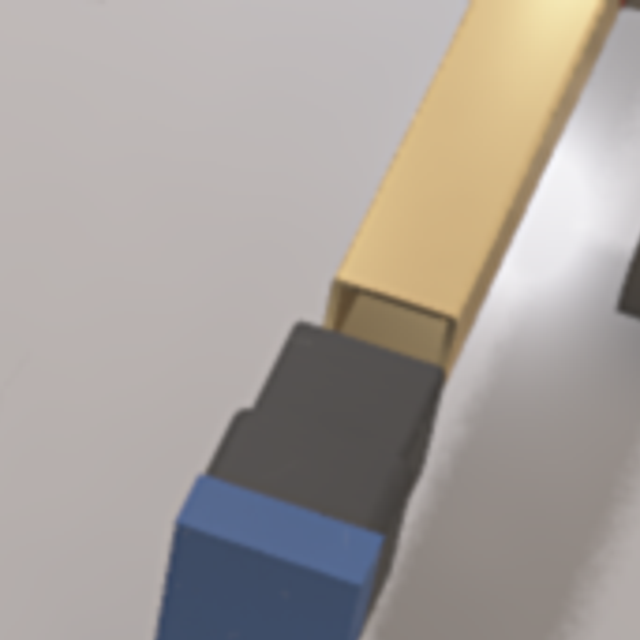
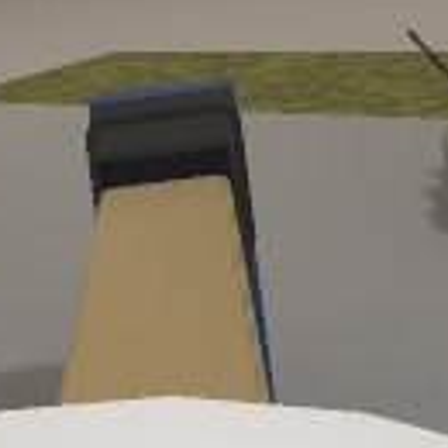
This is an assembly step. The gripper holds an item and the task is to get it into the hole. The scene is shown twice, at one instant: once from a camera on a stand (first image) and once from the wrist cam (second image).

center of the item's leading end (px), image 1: (385, 342)
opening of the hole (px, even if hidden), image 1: (359, 398)
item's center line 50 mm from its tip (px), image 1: (488, 128)
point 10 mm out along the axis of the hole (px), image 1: (381, 353)
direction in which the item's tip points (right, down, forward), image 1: [-0.41, 0.76, -0.50]
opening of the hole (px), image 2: (170, 219)
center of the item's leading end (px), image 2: (172, 246)
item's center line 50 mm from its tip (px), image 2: (172, 372)
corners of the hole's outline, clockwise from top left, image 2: (96, 162), (227, 145), (244, 276), (113, 293)
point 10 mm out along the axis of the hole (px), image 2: (170, 237)
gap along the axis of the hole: 12.9 mm
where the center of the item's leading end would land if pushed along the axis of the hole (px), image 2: (172, 223)
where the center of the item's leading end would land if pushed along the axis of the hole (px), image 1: (357, 400)
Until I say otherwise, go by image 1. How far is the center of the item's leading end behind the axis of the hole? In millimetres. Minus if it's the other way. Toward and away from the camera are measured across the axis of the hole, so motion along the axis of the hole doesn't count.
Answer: 0.7
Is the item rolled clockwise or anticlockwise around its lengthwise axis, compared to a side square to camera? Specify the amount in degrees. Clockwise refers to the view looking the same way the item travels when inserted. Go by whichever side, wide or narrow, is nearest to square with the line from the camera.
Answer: clockwise, 9 degrees
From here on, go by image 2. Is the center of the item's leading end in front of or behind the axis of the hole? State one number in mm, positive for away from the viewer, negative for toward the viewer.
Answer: 0.7
